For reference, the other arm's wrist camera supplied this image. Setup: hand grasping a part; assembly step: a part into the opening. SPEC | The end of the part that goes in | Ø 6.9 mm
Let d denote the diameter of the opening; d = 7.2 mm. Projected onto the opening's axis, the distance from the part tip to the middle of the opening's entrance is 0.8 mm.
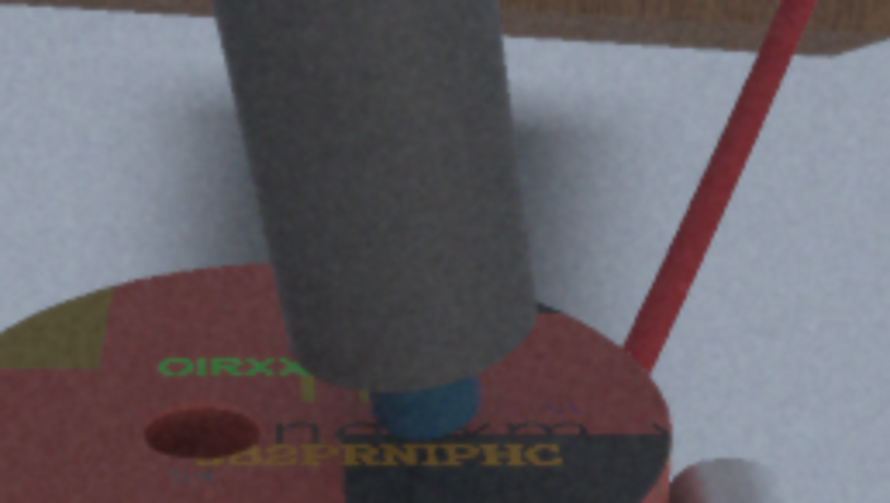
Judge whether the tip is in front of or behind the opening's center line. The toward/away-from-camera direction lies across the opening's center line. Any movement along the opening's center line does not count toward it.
Behind

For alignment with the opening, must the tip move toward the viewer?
Yes

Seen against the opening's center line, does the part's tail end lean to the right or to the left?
Left

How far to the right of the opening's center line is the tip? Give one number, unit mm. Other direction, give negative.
14.1

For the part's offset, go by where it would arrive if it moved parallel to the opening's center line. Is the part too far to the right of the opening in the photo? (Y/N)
Y

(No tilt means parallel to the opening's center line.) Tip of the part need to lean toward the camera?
Yes

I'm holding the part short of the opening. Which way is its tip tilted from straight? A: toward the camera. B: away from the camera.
B
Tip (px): (427,408)
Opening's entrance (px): (202,429)
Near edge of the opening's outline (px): (199,456)
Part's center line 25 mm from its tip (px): (364,51)
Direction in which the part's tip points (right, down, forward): [0.17, 0.87, 0.47]
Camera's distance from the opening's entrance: 14.4 cm
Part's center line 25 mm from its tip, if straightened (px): (436,26)
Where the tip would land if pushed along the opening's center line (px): (427,420)
